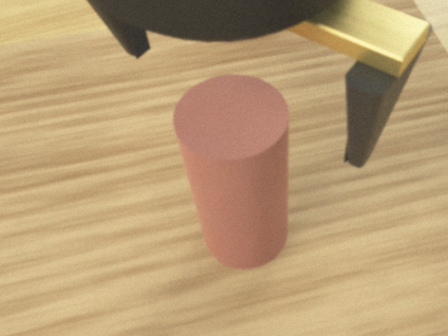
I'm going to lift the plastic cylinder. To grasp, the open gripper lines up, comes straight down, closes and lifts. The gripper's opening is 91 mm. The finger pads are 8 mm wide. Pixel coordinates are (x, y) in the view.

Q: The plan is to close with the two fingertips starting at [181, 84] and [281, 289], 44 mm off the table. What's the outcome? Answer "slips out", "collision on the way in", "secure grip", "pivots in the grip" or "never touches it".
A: secure grip
